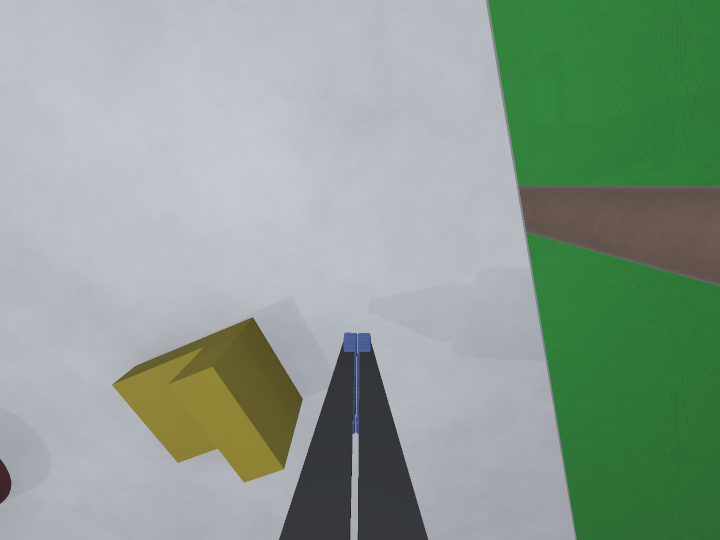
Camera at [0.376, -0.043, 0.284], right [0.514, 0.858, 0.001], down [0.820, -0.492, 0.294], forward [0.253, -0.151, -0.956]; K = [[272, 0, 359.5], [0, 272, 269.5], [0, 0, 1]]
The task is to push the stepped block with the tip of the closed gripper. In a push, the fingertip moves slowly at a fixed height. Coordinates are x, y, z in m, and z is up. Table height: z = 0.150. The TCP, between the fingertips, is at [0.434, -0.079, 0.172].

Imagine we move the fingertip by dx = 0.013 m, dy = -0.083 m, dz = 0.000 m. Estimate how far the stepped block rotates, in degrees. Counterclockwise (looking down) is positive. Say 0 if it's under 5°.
-41

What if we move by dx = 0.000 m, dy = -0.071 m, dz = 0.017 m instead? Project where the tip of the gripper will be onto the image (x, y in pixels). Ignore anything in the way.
[221, 430]
